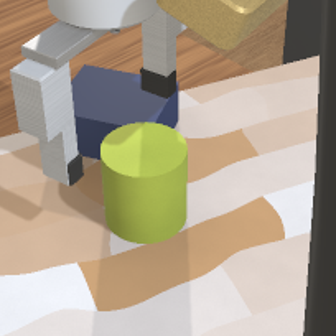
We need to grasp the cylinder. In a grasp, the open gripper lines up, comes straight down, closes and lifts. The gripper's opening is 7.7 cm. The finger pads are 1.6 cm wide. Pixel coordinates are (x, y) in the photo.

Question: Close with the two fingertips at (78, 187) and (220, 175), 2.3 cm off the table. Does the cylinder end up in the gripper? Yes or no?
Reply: Yes
